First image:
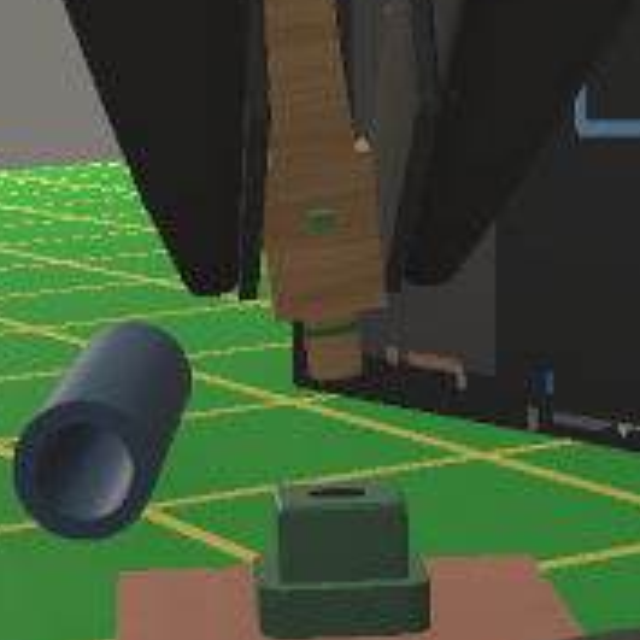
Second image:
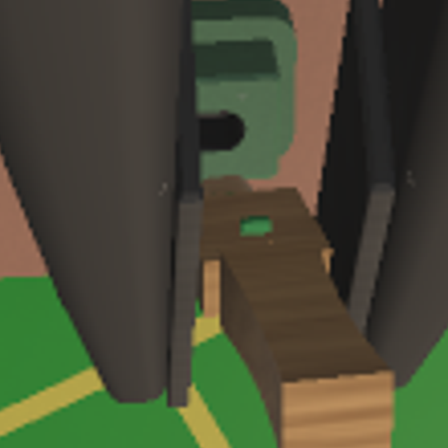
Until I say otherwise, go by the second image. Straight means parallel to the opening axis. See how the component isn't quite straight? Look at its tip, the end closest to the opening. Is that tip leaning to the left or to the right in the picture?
Left

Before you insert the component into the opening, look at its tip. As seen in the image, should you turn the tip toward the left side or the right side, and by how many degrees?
The right side, 7 degrees

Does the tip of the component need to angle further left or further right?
Further right

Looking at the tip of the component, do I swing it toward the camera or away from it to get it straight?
Toward
